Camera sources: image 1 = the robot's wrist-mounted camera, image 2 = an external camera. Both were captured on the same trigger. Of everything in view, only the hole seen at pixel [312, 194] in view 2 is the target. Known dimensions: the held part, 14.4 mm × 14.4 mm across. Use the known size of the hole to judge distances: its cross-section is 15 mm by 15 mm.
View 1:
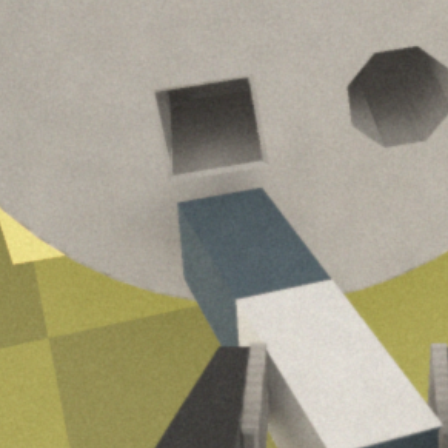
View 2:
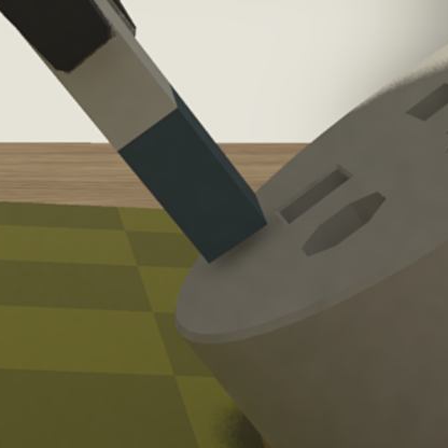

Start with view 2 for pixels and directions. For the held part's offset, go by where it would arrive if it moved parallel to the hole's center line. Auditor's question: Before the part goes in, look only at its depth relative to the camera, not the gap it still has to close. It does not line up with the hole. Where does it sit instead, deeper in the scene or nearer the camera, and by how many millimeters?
Deeper in the scene, 1.3 mm
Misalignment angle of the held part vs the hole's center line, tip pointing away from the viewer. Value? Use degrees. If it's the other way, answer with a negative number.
13.9
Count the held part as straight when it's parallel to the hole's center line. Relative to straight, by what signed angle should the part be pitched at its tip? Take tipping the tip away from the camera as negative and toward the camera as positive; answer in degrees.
+13.9°
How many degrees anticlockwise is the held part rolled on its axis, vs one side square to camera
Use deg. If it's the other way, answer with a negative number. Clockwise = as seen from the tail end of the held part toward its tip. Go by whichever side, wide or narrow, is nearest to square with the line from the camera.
-8.9
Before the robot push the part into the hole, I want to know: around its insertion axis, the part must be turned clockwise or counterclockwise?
Counterclockwise
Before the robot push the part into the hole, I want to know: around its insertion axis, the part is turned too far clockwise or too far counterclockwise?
Too far clockwise
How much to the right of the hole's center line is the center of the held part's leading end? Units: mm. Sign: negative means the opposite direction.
-17.1
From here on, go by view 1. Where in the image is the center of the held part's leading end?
(222, 232)
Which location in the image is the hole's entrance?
(210, 129)
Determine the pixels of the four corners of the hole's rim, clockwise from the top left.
(154, 94), (249, 78), (263, 162), (173, 177)
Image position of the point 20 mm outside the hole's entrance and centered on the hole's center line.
(216, 187)
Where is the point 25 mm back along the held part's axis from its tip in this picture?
(271, 308)
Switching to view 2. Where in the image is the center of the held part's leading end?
(232, 228)
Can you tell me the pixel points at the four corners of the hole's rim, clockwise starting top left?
(277, 209), (335, 165), (349, 177), (288, 223)
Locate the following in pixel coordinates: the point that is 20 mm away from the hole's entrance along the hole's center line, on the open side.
(254, 117)
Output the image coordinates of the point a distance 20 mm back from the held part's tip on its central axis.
(177, 159)
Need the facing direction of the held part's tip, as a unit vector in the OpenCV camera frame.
[0.61, 0.66, 0.43]
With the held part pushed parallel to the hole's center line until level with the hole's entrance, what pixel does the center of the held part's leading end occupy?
(244, 243)
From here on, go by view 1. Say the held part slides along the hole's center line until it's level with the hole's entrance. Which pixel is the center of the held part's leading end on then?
(221, 220)
